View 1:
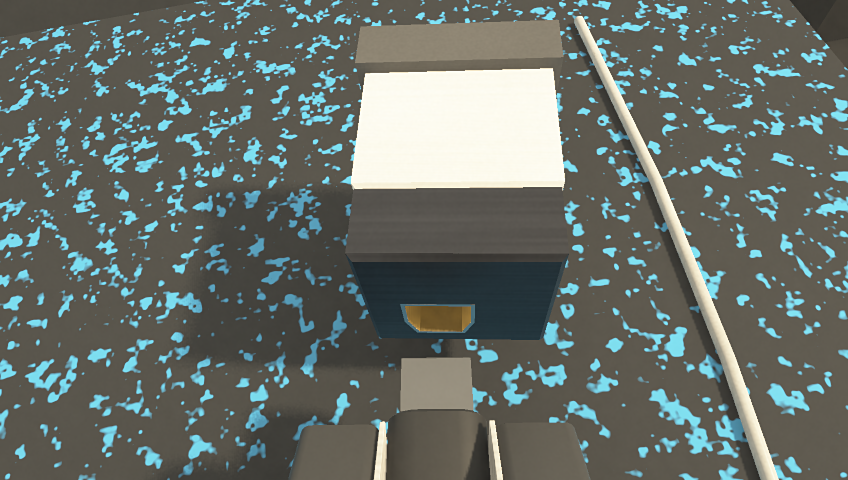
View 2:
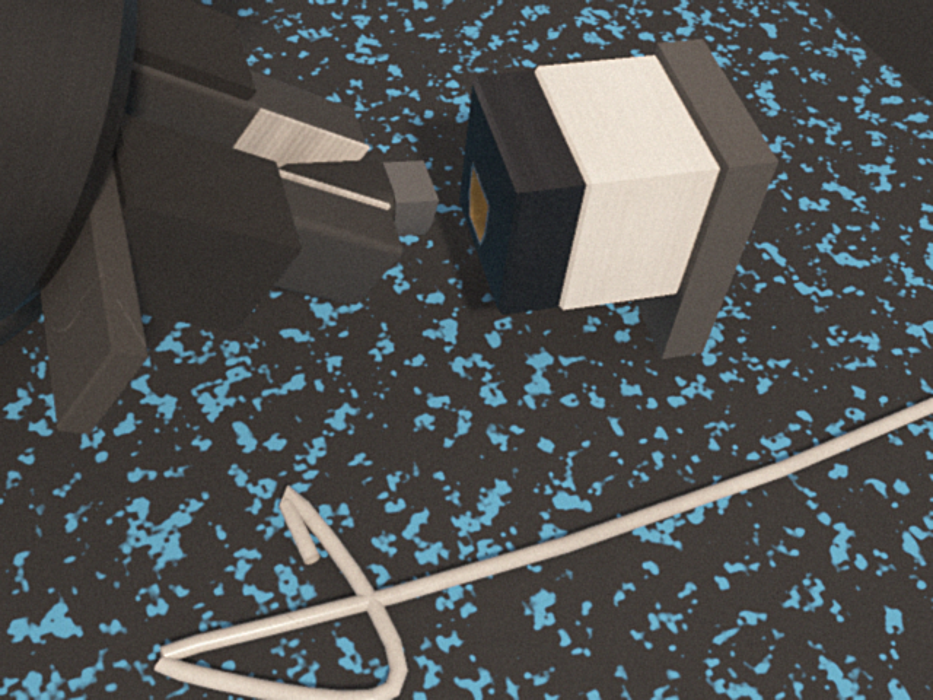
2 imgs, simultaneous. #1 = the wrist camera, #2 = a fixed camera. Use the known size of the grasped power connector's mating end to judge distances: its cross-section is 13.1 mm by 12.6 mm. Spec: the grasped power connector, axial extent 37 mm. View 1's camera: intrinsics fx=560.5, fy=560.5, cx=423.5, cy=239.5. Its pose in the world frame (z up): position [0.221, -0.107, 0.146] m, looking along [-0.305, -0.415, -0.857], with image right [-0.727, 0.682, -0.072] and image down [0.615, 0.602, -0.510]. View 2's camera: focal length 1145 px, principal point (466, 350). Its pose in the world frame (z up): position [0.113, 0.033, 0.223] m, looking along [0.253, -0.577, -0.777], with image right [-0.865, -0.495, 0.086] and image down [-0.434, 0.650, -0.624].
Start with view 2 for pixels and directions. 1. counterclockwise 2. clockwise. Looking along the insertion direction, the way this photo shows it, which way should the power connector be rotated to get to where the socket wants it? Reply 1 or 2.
1
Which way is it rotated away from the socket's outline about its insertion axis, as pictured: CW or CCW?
CW
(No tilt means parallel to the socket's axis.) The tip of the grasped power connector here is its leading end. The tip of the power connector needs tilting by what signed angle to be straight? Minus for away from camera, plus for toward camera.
+7.3°
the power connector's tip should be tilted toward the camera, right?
yes
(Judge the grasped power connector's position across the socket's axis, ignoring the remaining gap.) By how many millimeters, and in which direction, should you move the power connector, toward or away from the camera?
3.0 mm away from the camera
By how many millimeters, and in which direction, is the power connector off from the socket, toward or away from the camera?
3.0 mm toward the camera
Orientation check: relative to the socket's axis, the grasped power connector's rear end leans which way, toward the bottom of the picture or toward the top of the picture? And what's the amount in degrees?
Up, 3.0°
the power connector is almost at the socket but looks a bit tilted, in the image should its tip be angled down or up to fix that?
its tip should be angled up.
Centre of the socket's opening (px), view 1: (439, 319)
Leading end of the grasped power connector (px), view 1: (436, 372)
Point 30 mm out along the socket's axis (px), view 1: (434, 472)
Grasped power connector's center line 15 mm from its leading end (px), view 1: (437, 452)
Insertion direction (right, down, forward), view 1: [0.04, -0.86, 0.51]
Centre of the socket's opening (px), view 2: (477, 207)
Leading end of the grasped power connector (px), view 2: (426, 200)
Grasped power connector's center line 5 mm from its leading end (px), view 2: (405, 202)
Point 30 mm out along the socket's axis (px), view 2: (351, 223)
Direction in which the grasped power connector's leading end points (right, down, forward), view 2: [0.93, -0.11, 0.35]
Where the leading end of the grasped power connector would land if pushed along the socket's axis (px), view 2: (479, 194)
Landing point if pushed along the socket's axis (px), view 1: (438, 311)
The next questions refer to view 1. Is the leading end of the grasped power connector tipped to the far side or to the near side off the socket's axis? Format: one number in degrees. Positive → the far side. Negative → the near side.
+7.5
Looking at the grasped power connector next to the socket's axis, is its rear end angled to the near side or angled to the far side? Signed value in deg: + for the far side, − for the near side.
-7.5
